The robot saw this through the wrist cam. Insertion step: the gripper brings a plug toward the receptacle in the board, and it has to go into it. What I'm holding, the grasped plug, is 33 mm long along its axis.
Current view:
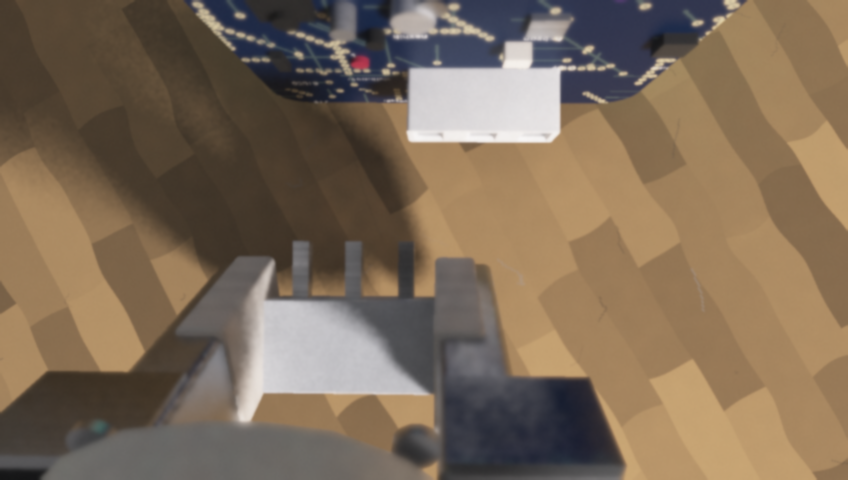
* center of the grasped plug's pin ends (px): (354, 241)
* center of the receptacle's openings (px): (481, 136)
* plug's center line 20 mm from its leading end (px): (353, 329)
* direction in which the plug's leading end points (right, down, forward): [0.00, -1.00, 0.04]
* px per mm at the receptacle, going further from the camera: 1.3
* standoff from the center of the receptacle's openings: 24.2 mm
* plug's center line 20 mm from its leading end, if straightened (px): (353, 329)
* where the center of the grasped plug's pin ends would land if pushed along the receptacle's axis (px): (356, 137)
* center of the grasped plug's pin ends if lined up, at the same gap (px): (480, 242)
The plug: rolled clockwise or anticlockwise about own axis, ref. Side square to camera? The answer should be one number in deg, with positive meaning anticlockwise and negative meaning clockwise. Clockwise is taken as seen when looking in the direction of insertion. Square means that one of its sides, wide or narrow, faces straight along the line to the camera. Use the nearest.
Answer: 10
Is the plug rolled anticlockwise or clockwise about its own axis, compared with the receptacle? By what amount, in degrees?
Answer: 0 deg
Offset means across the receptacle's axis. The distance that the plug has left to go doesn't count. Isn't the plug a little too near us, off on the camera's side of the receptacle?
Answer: No
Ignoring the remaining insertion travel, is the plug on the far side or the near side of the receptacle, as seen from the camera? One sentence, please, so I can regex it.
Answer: It is on the far side.
